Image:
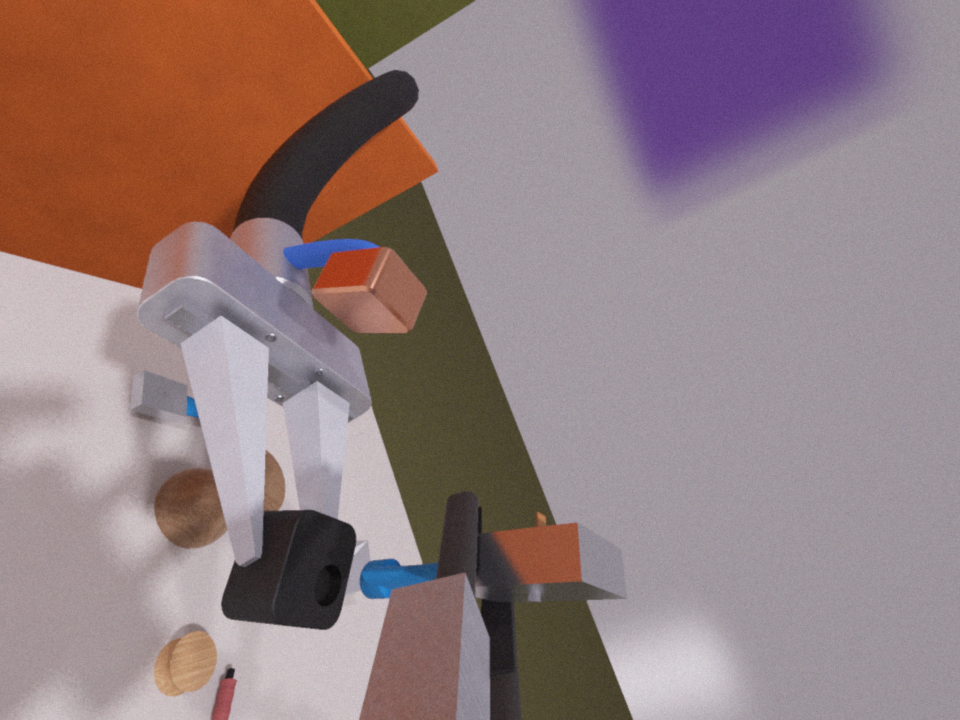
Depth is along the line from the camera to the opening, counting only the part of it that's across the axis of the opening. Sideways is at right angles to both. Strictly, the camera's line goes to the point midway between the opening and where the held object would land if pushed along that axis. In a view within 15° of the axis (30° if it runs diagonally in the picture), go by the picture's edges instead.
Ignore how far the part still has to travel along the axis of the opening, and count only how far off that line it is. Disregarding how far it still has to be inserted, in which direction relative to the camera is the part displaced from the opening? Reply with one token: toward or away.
toward

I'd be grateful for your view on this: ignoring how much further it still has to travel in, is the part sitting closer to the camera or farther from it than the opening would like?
closer

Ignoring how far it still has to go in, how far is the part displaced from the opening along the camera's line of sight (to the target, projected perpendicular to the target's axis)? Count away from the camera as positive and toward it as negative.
-2.7 mm

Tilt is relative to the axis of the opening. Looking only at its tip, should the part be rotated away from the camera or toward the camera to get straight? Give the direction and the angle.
Toward the camera, 7°

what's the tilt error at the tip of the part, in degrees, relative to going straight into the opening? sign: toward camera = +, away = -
-7°

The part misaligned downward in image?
No

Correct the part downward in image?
Yes

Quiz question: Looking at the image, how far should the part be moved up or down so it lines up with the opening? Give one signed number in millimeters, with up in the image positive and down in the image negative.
-2.6 mm

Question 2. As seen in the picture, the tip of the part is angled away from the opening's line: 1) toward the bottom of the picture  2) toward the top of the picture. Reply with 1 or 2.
1

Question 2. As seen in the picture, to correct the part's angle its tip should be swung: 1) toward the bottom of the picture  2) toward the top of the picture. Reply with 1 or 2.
2
